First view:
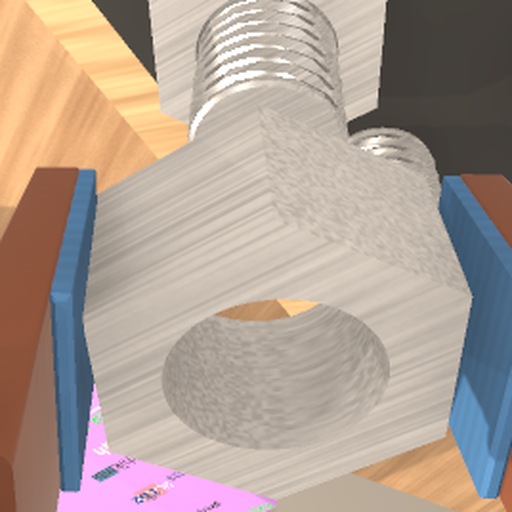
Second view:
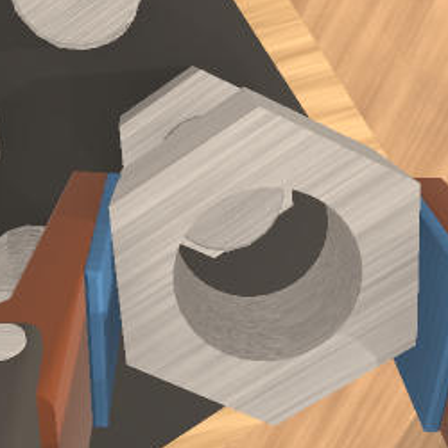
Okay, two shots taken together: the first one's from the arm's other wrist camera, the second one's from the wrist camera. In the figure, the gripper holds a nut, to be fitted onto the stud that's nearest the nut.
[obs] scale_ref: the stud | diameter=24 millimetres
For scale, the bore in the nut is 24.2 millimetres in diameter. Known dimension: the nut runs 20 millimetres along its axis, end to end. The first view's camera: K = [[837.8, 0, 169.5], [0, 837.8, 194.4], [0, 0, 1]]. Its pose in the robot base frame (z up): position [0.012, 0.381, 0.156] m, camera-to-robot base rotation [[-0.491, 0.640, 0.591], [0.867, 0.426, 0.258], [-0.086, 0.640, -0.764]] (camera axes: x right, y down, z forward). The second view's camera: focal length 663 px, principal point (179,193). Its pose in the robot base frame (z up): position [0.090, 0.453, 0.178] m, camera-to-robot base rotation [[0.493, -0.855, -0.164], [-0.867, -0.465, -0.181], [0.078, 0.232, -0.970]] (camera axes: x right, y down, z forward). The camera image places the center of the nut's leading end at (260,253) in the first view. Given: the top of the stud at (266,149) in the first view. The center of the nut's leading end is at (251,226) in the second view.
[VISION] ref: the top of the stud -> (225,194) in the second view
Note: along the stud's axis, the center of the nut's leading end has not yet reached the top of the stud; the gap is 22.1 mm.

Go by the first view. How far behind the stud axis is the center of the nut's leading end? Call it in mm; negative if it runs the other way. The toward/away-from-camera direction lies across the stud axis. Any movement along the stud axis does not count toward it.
-0.1
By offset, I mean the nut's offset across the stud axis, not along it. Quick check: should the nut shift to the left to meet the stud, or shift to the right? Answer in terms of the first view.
It should shift to the right.
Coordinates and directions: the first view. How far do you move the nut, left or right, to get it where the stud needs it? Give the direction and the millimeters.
0.9 mm right
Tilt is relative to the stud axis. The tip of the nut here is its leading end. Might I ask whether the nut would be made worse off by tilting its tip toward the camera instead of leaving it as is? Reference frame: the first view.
No
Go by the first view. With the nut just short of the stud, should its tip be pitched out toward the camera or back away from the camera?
Out toward the camera
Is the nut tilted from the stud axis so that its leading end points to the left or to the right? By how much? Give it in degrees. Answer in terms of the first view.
5° left
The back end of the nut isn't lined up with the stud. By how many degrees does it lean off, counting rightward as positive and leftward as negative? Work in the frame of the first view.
+5°
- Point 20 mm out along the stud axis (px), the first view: (267,243)
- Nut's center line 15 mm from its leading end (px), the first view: (270,342)
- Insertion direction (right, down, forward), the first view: [0.09, -0.64, 0.76]
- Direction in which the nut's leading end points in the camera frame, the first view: [0.01, -0.61, 0.79]
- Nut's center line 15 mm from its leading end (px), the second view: (262,262)
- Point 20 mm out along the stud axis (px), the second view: (243,222)
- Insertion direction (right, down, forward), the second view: [-0.08, -0.23, 0.97]
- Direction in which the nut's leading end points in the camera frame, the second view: [0.00, -0.27, 0.96]
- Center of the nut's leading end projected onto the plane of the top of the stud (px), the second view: (229,194)
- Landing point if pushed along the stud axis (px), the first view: (260,148)
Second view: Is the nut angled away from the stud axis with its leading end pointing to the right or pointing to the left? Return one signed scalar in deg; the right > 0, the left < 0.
5
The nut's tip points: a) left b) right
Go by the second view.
b
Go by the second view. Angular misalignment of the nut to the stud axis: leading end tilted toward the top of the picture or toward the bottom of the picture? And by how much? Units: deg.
3° up
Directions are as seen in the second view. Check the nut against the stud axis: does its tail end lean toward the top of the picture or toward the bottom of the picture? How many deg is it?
3° down
